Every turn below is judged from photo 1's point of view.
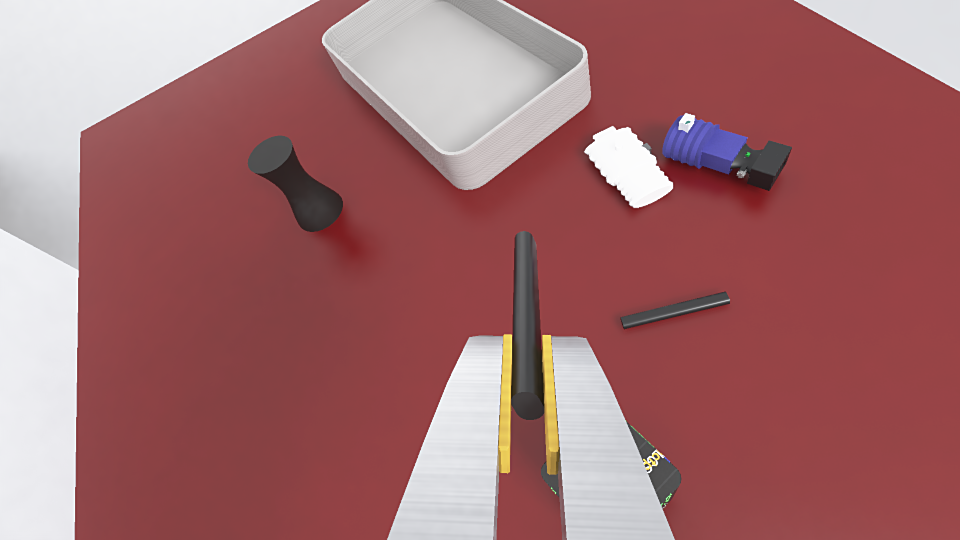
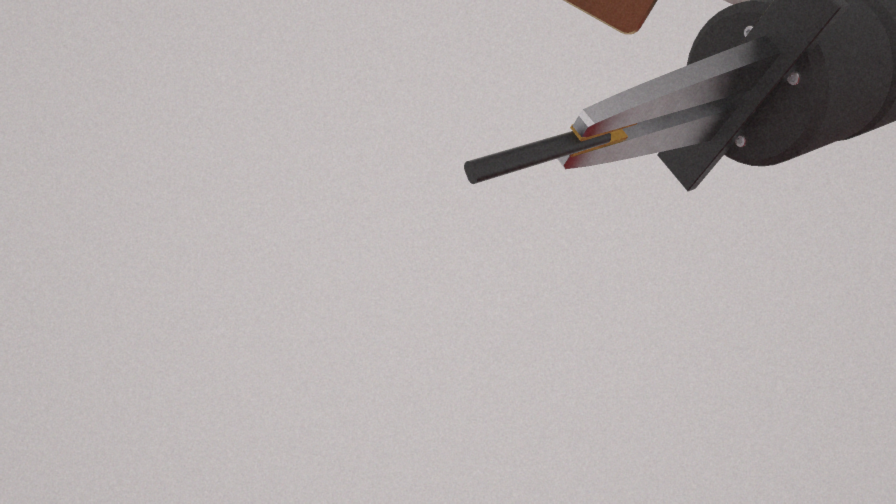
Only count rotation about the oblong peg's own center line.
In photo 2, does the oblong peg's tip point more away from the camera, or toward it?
toward
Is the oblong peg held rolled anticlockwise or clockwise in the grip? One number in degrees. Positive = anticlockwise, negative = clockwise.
22
